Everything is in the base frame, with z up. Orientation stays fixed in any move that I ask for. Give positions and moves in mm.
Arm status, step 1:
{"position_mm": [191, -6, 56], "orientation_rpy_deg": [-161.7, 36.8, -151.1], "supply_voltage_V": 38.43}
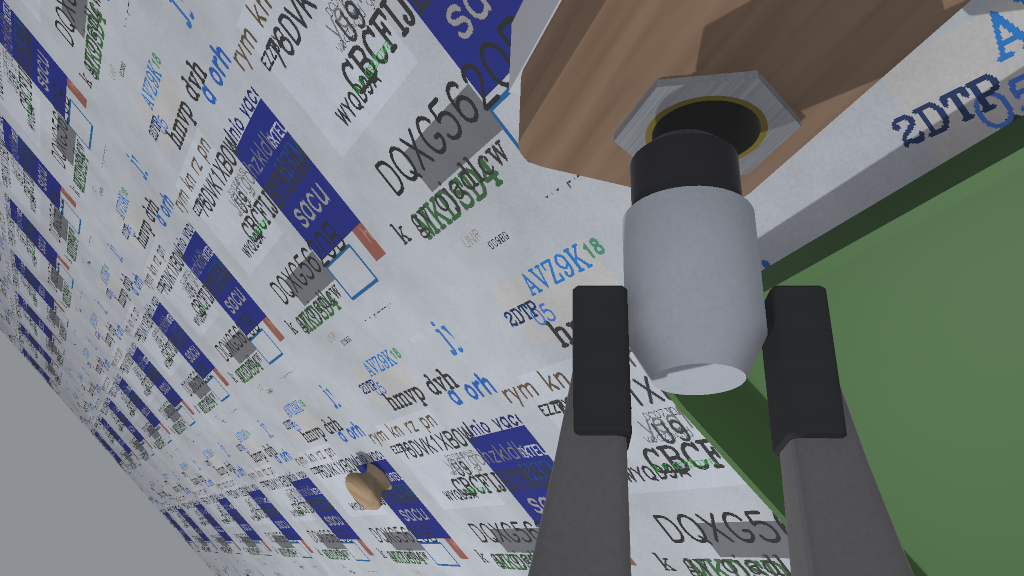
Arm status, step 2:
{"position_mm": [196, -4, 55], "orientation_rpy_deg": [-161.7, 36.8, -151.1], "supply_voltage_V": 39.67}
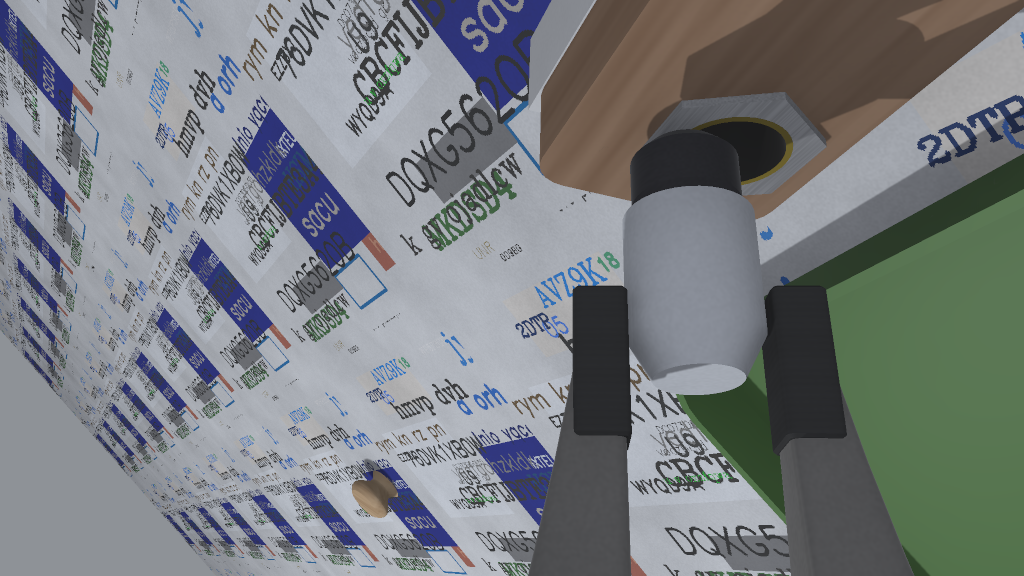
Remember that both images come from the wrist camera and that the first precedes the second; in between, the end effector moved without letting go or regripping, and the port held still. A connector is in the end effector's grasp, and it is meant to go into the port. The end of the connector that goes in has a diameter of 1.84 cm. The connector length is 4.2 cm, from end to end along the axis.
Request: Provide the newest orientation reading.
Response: [-161.7, 36.8, -151.1]
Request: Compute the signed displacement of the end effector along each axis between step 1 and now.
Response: [5, 2, -1]
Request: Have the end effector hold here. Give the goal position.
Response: [196, -4, 55]
